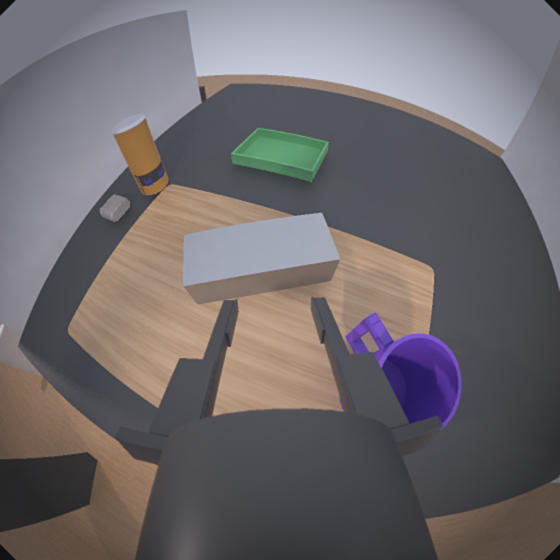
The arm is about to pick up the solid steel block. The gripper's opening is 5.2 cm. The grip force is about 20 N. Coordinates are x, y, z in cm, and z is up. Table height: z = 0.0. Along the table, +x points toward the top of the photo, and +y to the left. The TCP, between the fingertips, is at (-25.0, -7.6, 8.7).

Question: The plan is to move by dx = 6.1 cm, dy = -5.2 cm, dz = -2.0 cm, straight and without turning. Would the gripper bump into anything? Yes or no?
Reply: No

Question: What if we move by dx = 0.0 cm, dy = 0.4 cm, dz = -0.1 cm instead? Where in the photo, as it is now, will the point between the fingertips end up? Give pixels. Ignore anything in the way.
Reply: (268, 304)

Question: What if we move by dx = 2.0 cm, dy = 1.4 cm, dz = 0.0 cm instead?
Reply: (256, 279)

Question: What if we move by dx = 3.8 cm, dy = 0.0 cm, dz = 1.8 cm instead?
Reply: (274, 245)

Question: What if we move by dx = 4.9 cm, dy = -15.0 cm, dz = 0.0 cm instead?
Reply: (434, 253)
